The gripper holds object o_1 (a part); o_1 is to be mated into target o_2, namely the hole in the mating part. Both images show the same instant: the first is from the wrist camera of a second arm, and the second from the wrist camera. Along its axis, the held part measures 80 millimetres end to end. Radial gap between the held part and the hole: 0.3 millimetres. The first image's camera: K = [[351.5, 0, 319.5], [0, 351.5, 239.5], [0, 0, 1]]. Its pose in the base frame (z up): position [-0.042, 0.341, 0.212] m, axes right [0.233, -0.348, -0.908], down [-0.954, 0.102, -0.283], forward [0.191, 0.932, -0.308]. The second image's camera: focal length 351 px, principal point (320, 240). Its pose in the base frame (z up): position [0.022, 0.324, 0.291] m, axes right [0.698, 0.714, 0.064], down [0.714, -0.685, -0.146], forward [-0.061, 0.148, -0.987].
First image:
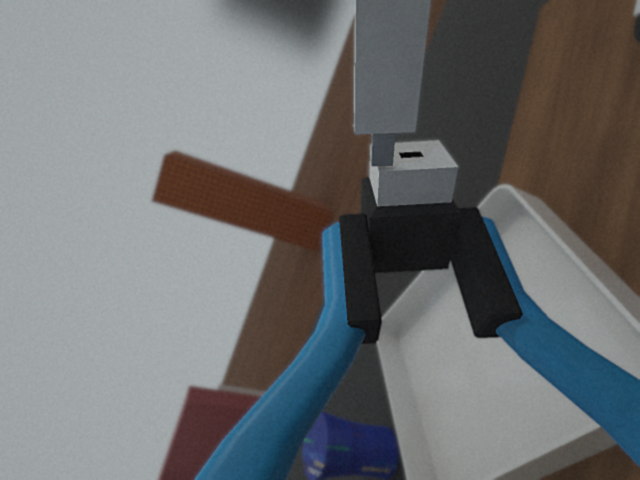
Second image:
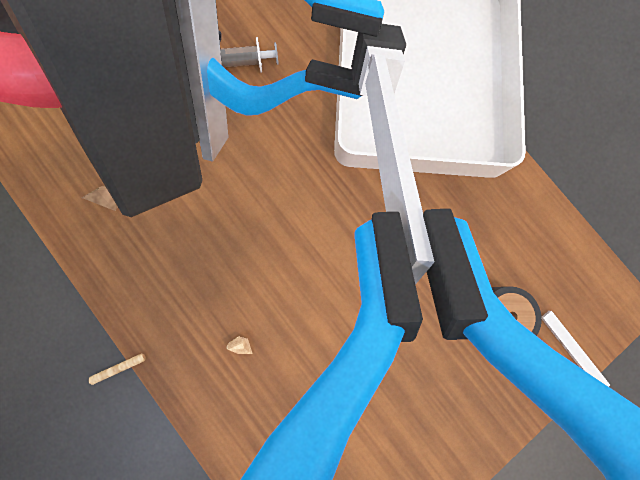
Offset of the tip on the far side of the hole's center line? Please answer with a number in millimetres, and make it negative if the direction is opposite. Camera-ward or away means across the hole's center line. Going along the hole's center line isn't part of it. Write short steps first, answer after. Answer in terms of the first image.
The first image: tip at (381, 163), hole at (411, 154)
The second image: tip at (372, 59), hole at (381, 78)
Let g be the gap along the axis, d the offset away from the first image's camera, and s the offset to the right in the first image
s ≈ -5.1 mm
In the first image it looks -1.8 mm out along the axis: 0.91 g + 0.41 d + 0.02 s = -1.8
In the second image it looks -1.5 mm across the axis (right is positive): 0.77 d - 0.64 s = -1.5
Solving: g = 0.9 mm, d = -6.2 mm
=> -6.2
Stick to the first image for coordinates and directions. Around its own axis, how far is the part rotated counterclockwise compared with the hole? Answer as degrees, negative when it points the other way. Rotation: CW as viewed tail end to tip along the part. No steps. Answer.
-3
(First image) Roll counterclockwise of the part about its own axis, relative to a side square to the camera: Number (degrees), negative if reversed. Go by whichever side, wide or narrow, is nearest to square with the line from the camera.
7
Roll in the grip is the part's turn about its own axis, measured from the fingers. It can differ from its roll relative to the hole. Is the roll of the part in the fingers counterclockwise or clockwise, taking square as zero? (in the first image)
Clockwise
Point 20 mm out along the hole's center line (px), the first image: (424, 31)
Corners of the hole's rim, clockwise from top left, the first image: (398, 152), (420, 151), (424, 156), (401, 158)
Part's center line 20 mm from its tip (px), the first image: (389, 31)
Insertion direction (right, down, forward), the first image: [0.06, 0.79, 0.61]
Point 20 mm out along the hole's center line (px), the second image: (389, 113)
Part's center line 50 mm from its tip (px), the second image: (393, 165)
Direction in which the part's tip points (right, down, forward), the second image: [-0.02, -0.81, 0.58]
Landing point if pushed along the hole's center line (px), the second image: (372, 58)
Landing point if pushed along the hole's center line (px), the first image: (381, 168)
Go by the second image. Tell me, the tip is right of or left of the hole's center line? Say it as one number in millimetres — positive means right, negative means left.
-1.6
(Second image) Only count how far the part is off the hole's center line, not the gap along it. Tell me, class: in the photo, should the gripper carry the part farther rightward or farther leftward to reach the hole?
It should carry it farther rightward.
